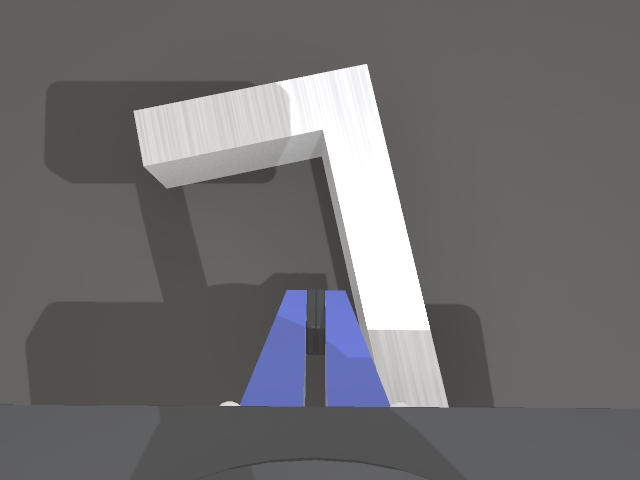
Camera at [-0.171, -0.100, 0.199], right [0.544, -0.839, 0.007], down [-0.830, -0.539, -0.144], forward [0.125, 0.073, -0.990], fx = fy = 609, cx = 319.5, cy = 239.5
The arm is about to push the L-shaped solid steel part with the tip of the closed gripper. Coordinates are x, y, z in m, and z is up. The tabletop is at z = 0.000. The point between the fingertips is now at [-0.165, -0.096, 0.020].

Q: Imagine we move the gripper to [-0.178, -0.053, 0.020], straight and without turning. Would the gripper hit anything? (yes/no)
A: no

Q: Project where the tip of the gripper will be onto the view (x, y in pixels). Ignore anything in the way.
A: [169, 262]

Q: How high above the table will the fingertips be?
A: 0.020 m

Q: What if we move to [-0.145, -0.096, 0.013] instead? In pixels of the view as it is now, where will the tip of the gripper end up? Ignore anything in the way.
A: [351, 249]

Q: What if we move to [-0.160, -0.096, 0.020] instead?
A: [324, 288]
